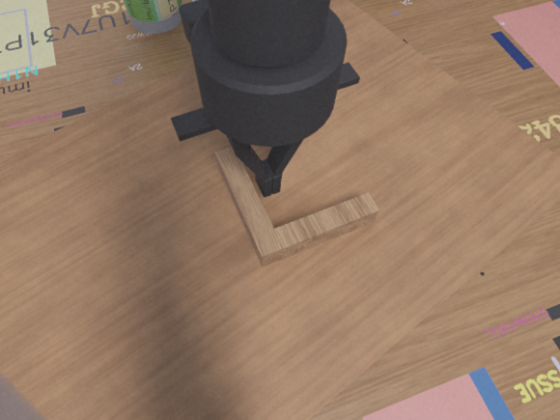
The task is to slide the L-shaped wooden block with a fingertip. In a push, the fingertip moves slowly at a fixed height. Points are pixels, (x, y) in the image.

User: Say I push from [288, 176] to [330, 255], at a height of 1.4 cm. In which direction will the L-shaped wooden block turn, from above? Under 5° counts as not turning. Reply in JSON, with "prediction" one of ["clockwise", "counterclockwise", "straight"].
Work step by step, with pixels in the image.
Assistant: In the image, it goes mostly down.
The center of mass is at [281, 213].
The push's line passes right of the center of mass.
Pushing down, right of the center of mass, turns it clockwise.
Answer: {"prediction": "clockwise"}
